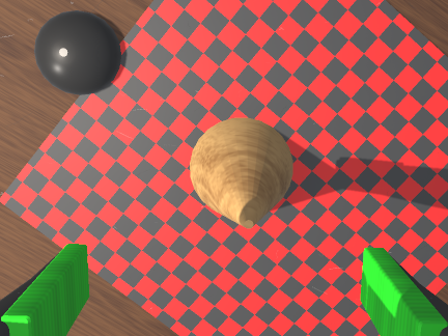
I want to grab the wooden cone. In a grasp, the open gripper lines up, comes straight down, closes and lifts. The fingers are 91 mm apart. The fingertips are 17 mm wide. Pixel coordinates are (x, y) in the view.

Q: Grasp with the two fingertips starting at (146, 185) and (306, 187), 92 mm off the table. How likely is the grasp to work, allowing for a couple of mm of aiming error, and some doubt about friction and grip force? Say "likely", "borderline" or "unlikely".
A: borderline
